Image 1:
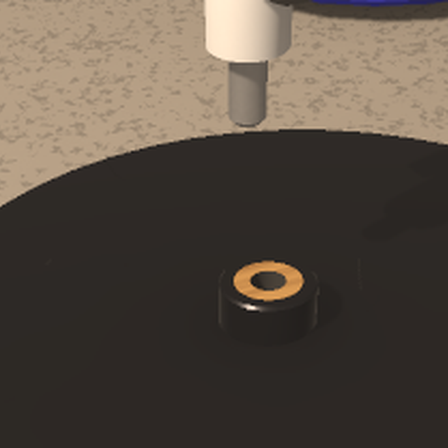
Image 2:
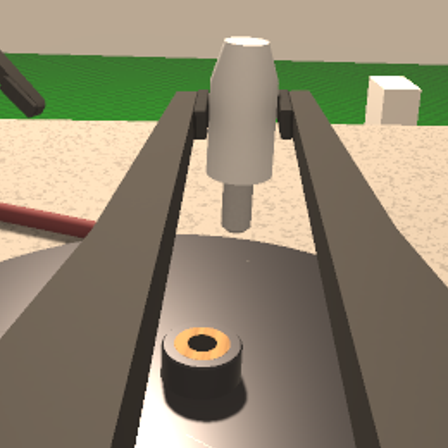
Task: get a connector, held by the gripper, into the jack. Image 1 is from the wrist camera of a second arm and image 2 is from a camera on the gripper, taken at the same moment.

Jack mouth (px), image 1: [268, 280]
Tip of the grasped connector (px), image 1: [247, 121]
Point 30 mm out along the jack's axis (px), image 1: [273, 90]
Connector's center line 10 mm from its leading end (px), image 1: [248, 51]
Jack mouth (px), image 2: [202, 343]
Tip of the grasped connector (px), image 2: [235, 228]
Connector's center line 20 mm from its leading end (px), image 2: [241, 125]
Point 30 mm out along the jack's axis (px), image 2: [208, 197]
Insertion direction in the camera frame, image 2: [-0.05, 0.96, 0.27]
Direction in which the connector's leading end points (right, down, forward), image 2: [-0.06, 0.96, 0.27]
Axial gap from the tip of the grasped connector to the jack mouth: 24 mm
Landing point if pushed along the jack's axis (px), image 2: [229, 341]
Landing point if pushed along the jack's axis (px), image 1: [245, 267]
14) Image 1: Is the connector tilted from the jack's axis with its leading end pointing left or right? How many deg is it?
Right, 0.1°
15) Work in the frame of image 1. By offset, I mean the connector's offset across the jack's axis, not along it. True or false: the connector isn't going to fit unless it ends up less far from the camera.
True
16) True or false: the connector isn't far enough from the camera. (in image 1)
False
